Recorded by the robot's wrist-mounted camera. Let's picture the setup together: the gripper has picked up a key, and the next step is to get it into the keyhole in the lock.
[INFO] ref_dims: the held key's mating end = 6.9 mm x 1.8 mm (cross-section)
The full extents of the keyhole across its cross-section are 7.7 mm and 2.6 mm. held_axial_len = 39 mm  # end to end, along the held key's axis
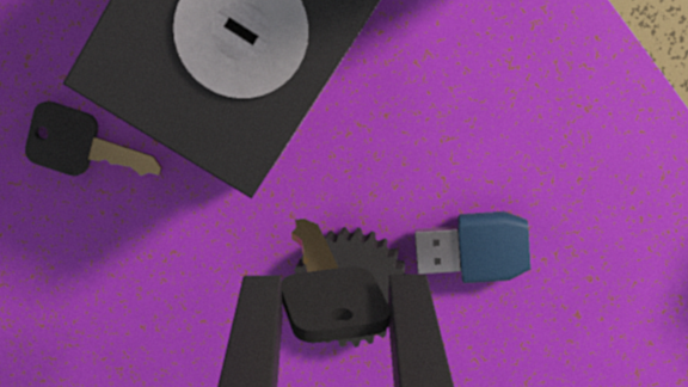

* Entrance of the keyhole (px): [241, 31]
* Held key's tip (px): [299, 222]
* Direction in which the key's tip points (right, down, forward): [-0.26, -0.50, 0.83]
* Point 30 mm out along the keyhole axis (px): [226, 46]
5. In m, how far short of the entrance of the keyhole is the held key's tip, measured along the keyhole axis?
Unclear from nearly end-on: about 0.0000 to 0.0200 m. A side view would help.
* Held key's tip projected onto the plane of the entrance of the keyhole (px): [301, 203]
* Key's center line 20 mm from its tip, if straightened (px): [296, 252]
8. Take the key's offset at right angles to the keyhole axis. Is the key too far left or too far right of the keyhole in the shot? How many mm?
Right, 12.8 mm
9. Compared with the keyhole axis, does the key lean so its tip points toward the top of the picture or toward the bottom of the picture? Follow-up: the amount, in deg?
15 deg up
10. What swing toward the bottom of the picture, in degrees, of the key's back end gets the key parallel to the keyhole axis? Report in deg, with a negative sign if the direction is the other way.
-15
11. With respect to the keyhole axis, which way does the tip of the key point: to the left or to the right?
Left
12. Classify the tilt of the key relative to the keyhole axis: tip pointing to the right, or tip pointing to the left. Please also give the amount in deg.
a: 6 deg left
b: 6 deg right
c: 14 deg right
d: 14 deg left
d
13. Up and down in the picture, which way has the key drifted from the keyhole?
Down
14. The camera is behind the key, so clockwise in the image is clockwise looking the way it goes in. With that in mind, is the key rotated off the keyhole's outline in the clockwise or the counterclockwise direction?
It's rotated off in the counterclockwise direction.
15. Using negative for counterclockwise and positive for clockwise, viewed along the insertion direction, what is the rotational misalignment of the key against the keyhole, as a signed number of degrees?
-33°
